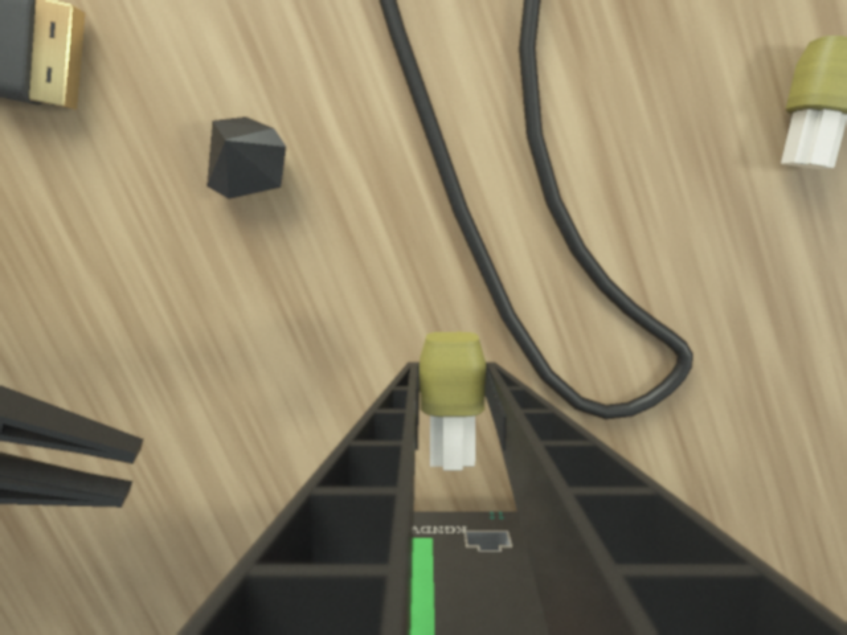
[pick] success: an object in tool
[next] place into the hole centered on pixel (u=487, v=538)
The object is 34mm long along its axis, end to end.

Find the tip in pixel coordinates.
[451, 461]

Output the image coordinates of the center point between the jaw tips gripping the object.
[451, 375]

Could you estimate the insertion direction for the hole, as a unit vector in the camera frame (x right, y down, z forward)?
[0.00, 0.98, 0.19]

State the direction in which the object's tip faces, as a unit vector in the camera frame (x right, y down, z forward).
[0.01, 0.98, 0.19]

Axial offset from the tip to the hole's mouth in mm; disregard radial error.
29.4 mm

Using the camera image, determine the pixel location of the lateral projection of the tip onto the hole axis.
[489, 444]

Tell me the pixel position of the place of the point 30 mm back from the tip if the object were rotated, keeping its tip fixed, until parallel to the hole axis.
[452, 352]

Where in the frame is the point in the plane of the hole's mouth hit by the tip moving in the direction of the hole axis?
[451, 560]

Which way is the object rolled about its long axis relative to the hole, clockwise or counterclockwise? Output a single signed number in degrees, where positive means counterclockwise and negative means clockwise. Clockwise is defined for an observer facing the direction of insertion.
0

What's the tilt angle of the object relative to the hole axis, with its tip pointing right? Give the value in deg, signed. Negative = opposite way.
0

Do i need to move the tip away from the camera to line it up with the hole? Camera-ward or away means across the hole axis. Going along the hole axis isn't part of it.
yes
